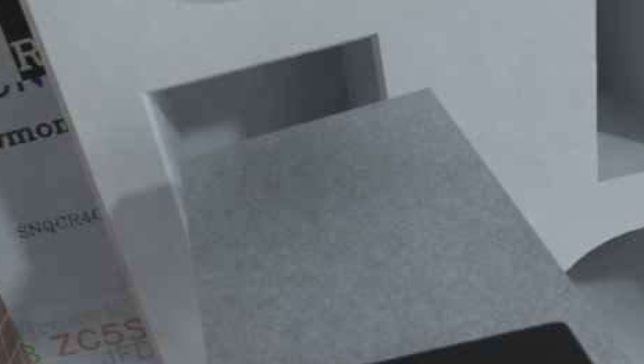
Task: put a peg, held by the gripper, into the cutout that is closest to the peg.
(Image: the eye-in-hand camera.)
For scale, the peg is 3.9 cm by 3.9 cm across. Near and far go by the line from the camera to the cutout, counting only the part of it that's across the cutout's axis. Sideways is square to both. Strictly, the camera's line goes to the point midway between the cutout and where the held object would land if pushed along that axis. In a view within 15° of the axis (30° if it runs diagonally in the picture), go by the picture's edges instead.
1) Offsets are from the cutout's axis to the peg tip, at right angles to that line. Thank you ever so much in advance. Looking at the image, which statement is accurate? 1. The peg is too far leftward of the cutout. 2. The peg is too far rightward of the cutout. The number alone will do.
2

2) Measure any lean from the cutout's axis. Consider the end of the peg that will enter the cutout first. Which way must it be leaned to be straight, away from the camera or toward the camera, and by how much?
Away from the camera, 2°

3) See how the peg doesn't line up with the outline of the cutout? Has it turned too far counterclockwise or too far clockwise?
counterclockwise

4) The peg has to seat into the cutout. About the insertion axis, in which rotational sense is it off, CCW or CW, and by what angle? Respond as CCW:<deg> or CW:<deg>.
CCW:2

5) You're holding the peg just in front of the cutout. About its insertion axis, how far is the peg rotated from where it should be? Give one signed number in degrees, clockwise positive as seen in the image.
-2°
